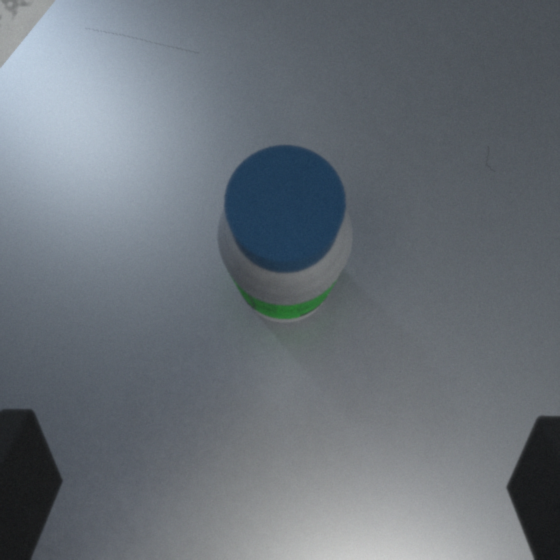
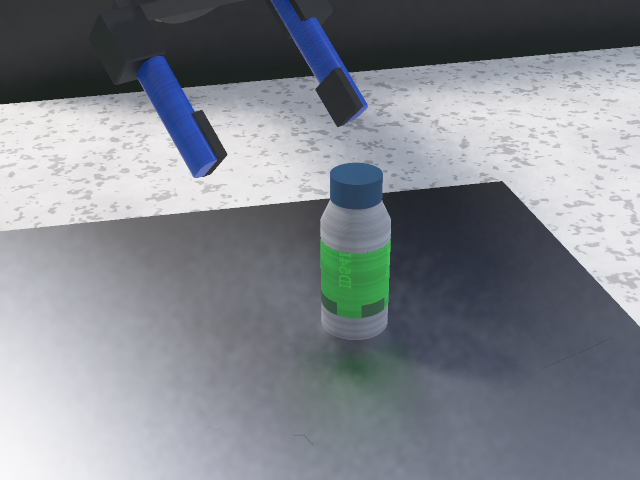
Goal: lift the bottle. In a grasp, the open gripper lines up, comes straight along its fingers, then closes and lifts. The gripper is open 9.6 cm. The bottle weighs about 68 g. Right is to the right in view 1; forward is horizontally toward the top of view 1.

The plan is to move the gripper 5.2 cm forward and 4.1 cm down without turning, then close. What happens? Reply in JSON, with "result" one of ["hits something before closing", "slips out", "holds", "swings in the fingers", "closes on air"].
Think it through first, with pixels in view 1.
Open fingertips: [124, 246] and [442, 249]
Their height above the table: 5.7 cm
Way in: clear.
The fingers overlap it by 2.8 cm from their tips.
Width at the pads: 3.7 cm
Once gripped, the pads press on it head-on.
Weight: about 68 g
Center of mass: [284, 252]
The pads can hold that.
Answer: {"result": "holds"}
